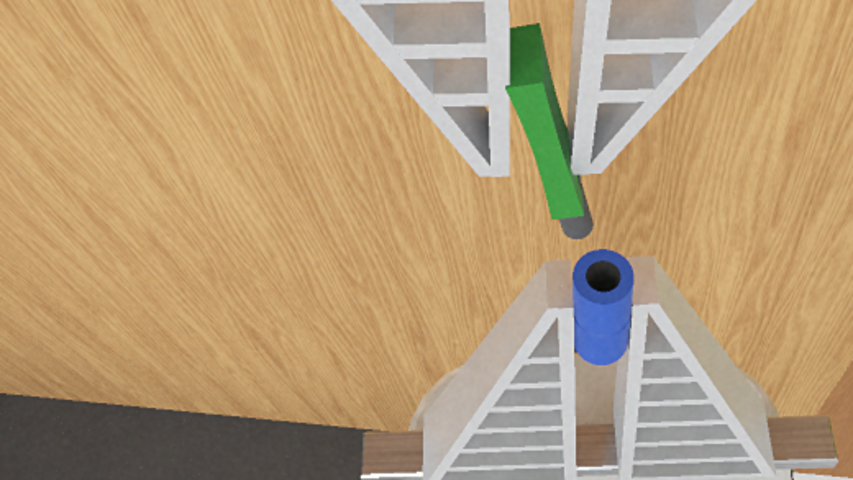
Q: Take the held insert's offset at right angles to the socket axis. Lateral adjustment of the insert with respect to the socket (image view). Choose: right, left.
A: Right
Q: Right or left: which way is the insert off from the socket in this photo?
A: It's off to the left.
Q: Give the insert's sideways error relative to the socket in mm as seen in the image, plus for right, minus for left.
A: -4.2 mm
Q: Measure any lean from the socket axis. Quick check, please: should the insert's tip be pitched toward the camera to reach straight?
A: No
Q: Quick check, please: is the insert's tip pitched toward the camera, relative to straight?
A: Yes
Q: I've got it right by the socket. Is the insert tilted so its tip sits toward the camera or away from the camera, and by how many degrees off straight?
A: Tip toward the camera, 2°
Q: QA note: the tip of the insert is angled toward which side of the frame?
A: Right
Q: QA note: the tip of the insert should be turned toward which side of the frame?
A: Left
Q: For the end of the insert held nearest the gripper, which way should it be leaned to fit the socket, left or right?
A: right
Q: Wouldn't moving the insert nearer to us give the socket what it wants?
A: Yes
